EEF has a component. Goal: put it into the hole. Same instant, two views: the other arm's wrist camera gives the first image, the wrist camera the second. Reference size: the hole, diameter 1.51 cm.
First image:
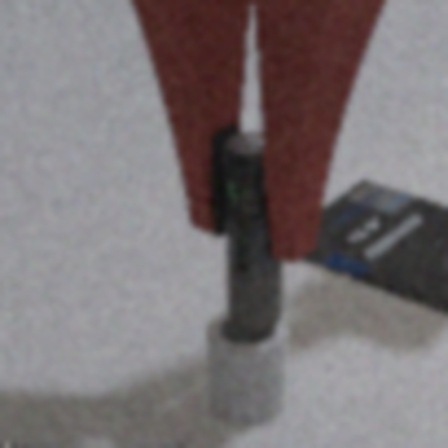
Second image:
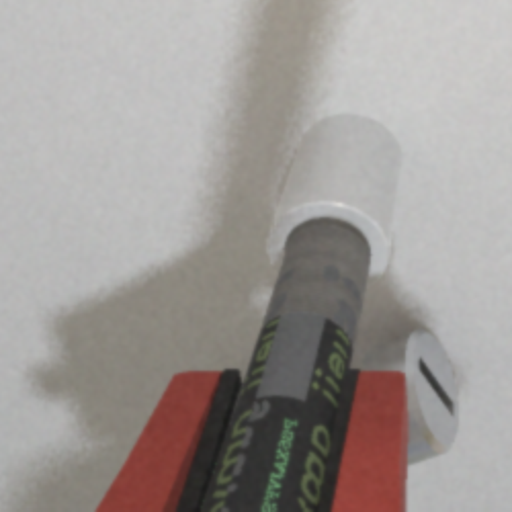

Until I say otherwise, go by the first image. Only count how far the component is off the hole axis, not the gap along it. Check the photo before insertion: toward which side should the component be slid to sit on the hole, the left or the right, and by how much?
The left, 2.0 mm

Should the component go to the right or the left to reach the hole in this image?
The left

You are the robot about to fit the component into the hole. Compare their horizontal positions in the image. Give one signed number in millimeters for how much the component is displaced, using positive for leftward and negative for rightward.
-2.0 mm

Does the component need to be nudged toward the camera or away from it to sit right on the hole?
Toward it

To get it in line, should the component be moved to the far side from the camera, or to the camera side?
To the camera side, 1.2 mm.
